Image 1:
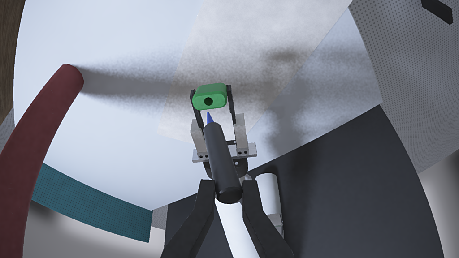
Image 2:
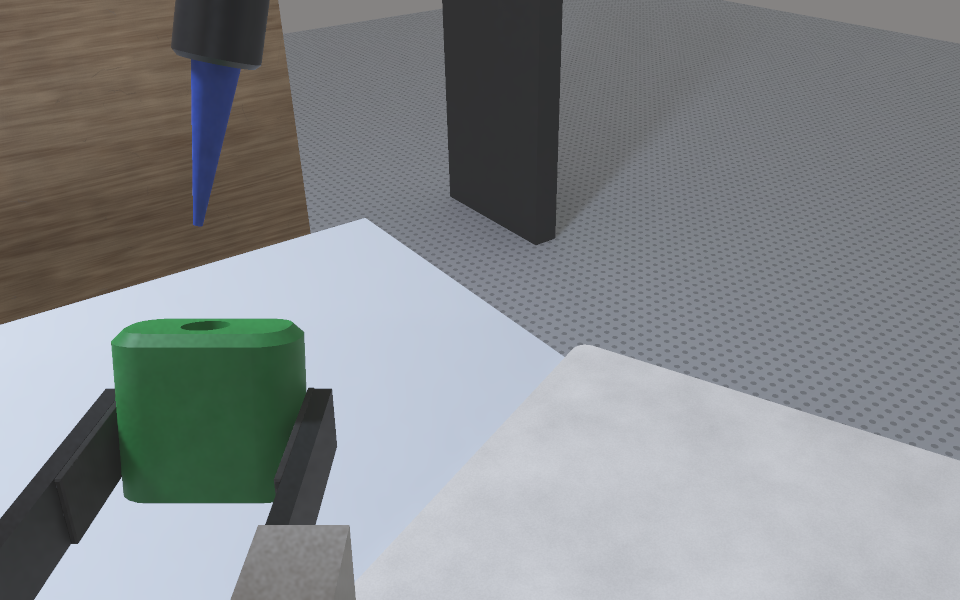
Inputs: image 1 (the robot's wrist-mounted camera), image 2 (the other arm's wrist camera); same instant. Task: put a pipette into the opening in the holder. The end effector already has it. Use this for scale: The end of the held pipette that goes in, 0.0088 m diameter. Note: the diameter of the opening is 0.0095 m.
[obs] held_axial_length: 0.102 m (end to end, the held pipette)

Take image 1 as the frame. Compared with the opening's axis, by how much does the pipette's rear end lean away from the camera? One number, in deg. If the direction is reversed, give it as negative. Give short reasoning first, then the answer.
Tip at (208, 112)
50 mm back along its center line: (216, 143)
If it were straight, that would be at (201, 139)
The difference has a component of 0.9 px further from the camera
At about 1.12 px/mm, that's 0.9 / 1.12 = 0.8 mm
Its rear end leans asin(0.8 / 50) = 1° that way, so its tip points nearer to the camera
Answer: 1
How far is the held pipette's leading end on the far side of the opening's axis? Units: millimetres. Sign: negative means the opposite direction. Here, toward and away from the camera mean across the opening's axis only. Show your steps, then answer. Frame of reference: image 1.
Image 1: tip at (208, 112), opening at (208, 101)
Image 2: tip at (197, 225), opening at (205, 325)
Let g be the gap along the axis, d the offset away from image 1's camera, and s the offset to the right in image 1
s ≈ 2.3 mm
In image 1 it looks 10.3 mm out along the axis: 0.37 g + 0.93 d - 0.01 s = 10.3
In image 2 it looks 19.3 mm out along the axis: 0.98 g - 0.14 d - 0.13 s = 19.3
Solving: g = 20.4 mm, d = 3.0 mm
Answer: 3.0
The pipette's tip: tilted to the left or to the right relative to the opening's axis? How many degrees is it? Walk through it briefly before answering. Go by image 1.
Tip at (208, 112)
50 mm back along its center line: (216, 143)
If it were straight, that would be at (201, 139)
The difference has a component of 15.3 px to the right
At about 1.33 px/mm, that's 15.3 / 1.33 = 11.5 mm
Its rear end leans asin(11.5 / 50) = 13° that way, so its tip points to the left
Answer: 13° left
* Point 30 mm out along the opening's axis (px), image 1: (205, 113)
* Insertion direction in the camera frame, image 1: [0.00, -0.48, 0.88]
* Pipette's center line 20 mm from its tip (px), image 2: (209, 120)
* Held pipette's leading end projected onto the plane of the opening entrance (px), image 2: (204, 329)
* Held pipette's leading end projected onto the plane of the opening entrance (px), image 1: (210, 104)
